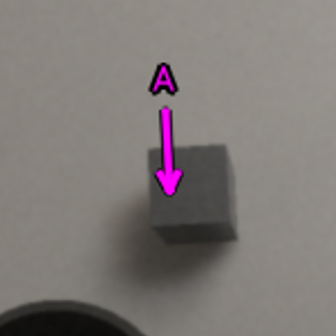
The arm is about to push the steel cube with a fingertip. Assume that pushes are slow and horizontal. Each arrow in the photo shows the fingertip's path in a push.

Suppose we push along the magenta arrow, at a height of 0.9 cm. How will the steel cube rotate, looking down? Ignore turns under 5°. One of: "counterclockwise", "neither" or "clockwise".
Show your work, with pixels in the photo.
The push goes from (165, 111) to (169, 190).
In the photo, it goes mostly down.
The center of mass is at (195, 197). Projected to the push's height, it's at (198, 202).
The push's line passes left of the center of mass.
Pushing down, left of the center of mass, turns it counterclockwise.
Answer: counterclockwise
